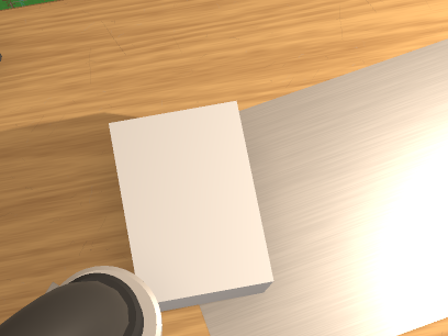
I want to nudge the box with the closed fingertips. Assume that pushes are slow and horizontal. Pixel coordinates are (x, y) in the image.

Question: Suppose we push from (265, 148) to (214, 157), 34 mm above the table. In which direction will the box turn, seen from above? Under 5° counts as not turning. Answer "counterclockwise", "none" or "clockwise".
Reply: counterclockwise
